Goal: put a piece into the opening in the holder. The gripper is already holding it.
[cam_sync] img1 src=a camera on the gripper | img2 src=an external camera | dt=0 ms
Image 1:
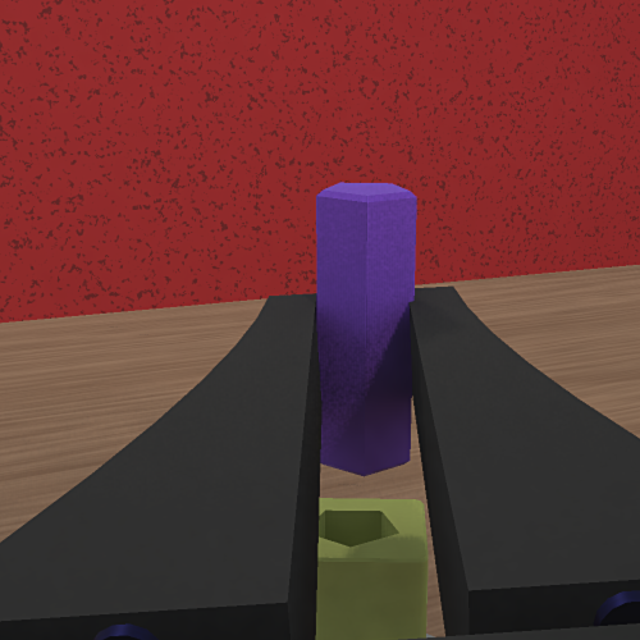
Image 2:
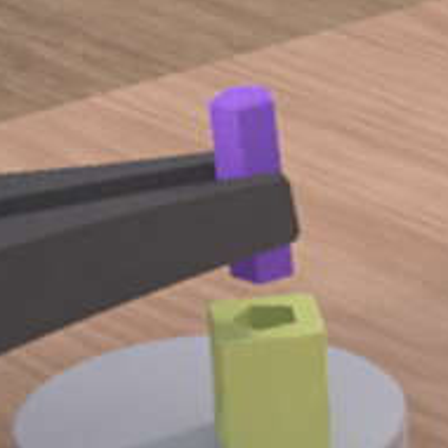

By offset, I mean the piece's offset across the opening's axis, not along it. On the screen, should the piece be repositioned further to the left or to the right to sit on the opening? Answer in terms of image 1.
It should be repositioned further to the left.

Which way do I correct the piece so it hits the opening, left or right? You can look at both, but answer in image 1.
left

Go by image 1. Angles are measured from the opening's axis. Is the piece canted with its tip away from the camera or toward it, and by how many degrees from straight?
Tip away from the camera, 3°
